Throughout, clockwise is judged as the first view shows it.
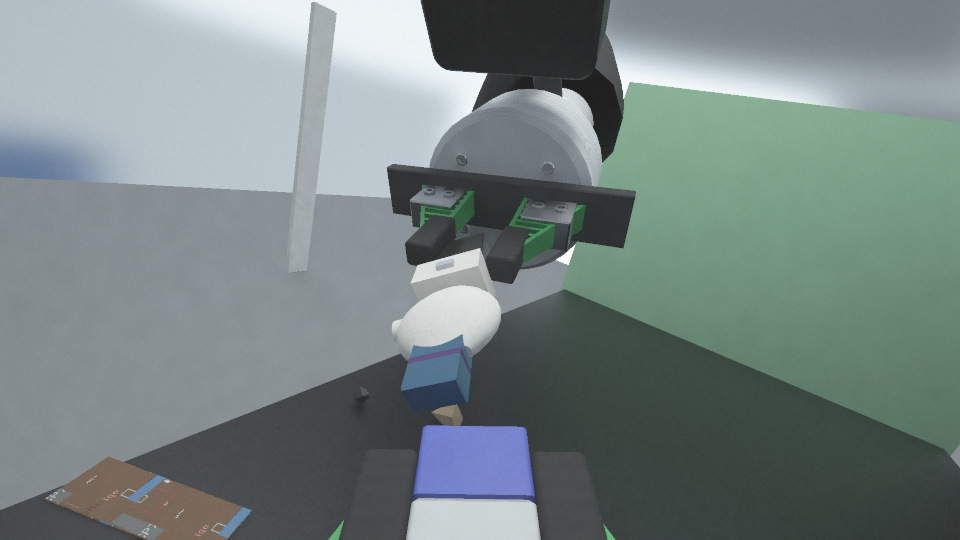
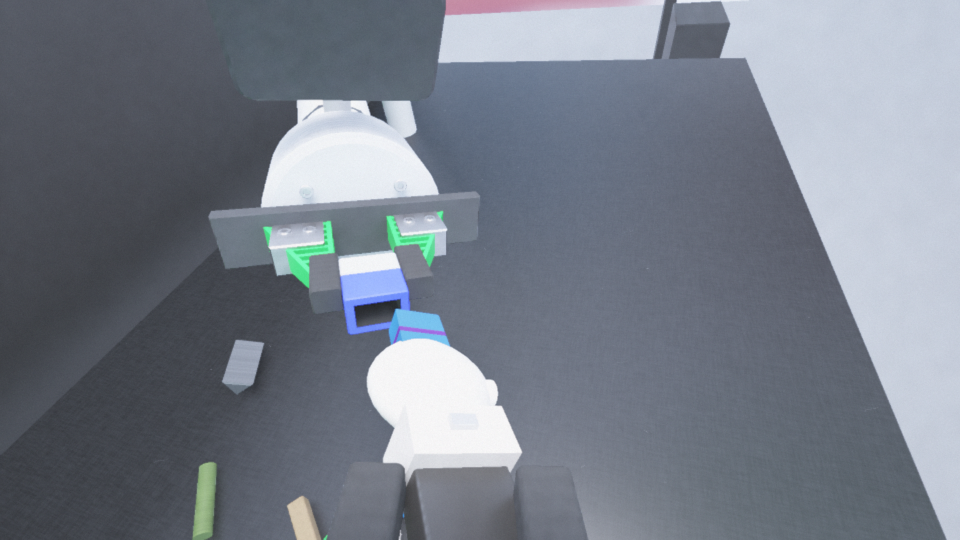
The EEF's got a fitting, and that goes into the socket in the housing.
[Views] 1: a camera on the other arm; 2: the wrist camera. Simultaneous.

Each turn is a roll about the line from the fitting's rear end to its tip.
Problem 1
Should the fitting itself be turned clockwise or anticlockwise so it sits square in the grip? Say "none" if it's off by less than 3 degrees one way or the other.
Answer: clockwise
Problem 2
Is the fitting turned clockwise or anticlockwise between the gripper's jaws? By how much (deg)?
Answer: anticlockwise, 19.2 degrees
